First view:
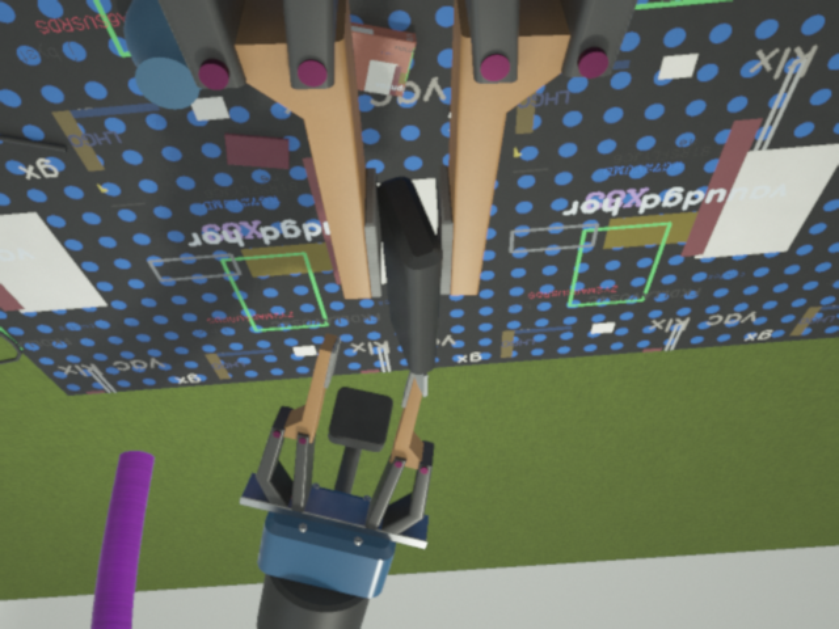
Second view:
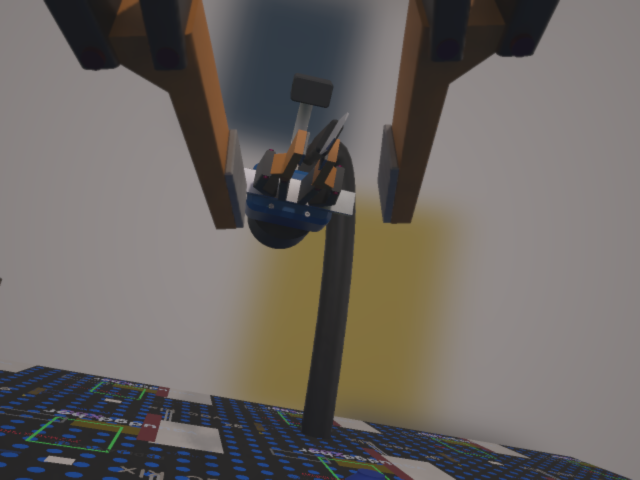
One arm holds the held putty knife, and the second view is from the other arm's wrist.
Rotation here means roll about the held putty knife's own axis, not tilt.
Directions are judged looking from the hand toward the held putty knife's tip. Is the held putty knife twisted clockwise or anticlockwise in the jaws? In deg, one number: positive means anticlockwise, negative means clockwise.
+18.3

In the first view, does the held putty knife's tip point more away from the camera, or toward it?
Away

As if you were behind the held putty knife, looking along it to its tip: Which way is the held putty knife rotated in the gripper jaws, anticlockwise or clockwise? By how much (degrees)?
18.3 deg anticlockwise
